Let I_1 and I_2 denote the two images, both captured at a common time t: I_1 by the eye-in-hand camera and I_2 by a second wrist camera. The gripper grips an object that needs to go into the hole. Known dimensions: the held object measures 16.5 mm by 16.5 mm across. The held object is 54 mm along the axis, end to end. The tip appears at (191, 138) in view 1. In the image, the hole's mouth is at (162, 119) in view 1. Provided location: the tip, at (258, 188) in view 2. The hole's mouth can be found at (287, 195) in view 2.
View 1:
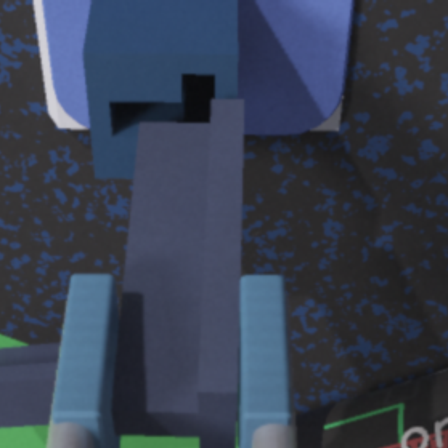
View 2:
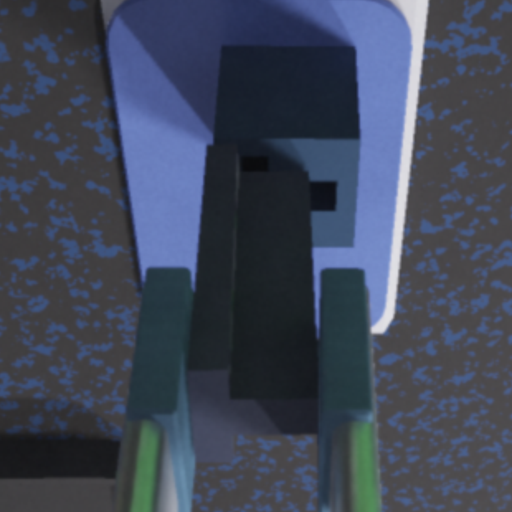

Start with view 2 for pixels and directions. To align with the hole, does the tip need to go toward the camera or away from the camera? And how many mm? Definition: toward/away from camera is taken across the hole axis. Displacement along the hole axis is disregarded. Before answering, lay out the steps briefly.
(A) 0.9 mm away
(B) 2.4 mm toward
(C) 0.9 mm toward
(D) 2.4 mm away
View 2: tip at (258, 188), hole at (287, 195)
View 1: tip at (191, 138), hole at (162, 119)
Let g be the gap along the axis, d the offset away from view 2's camera, and s the offset to the right in view 2
s ≈ -4.7 mm
In view 2 it looks -1.1 mm out along the axis: 0.65 g + 0.76 d + 0.02 s = -1.1
In view 1 it looks 2.5 mm out along the axis: 0.57 g - 0.82 d + 0.05 s = 2.5
Solving: g = 1.3 mm, d = -2.4 mm
So: D
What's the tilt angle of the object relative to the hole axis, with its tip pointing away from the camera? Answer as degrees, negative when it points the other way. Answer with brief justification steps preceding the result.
If it were straight, the object would be seen about 40° from end-on
It's seen about 32° from end-on
Its tail end leans 40 - 32 = 8° toward the camera, so its tip points away from the camera
So: 8
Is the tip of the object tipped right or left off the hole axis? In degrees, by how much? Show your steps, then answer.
Tip at (258, 188)
50 mm back along its center line: (255, 396)
If it were straight, that would be at (248, 430)
The difference has a component of 6.9 px right
At about 7.51 px/mm, that's 6.9 / 7.51 = 0.9 mm
Its tail end leans asin(0.9 / 50) = 1° that way, so its tip points left
So: 1° left
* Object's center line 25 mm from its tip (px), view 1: (184, 257)
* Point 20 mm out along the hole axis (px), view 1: (157, 199)
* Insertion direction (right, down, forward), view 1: [0.01, -0.75, 0.66]
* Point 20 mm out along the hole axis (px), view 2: (285, 280)
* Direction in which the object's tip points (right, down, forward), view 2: [-0.02, -0.68, 0.74]
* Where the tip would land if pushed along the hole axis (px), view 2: (259, 183)
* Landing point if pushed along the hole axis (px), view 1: (192, 133)
